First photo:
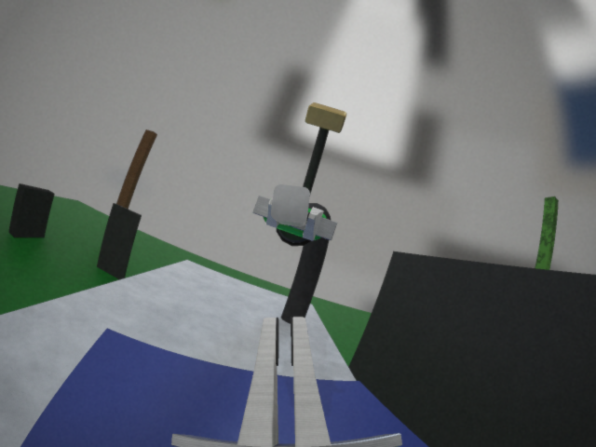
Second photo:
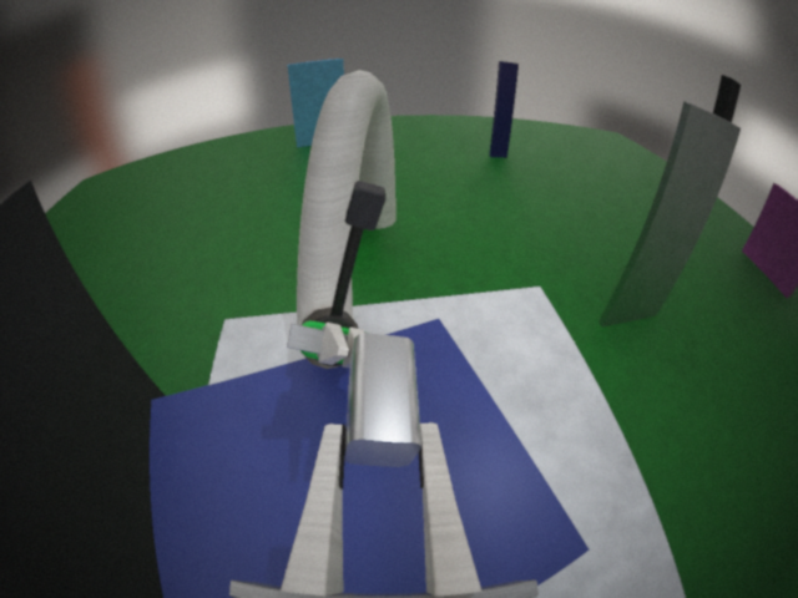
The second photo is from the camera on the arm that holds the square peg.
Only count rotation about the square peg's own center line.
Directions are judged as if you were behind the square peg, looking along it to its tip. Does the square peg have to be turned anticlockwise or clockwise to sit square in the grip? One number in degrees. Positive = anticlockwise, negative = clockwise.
12
